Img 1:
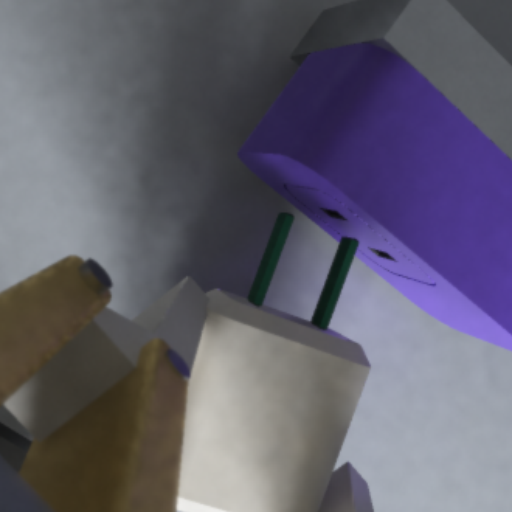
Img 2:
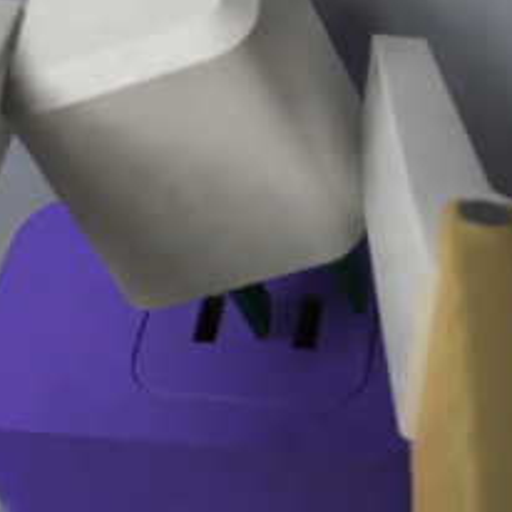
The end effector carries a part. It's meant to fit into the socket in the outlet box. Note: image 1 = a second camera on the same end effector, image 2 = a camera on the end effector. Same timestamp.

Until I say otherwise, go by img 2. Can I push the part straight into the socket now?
No. Swing the part's back end 15 degrees to the right and 5 degrees nearer to the camera, pivoting on its tip. Turn it 9 degrees clockwise, as seen from its back end. Shift the part 6.9 mm to the left and 2.8 mm further from the camera. Then guide it straight in.
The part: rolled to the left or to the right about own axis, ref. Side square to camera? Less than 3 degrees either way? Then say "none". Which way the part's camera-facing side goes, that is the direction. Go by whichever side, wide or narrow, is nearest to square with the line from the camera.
left
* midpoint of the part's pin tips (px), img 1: [319, 225]
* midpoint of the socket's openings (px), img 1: [358, 234]
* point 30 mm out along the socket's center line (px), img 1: [263, 369]
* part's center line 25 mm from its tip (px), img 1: [270, 356]
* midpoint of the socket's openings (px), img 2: [258, 319]
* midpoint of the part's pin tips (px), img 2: [313, 308]
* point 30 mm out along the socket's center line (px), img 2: [223, 145]
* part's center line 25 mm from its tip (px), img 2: [229, 166]
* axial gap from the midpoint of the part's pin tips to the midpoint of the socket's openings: 3.4 mm
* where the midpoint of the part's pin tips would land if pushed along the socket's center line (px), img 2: [316, 327]
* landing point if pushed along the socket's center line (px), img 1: [330, 210]
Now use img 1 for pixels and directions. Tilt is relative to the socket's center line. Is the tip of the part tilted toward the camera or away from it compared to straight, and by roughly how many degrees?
Toward the camera, 6°
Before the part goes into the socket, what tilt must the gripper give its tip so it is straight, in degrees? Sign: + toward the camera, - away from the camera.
-6°
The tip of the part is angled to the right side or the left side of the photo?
It is angled to the left side.
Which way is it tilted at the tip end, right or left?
left
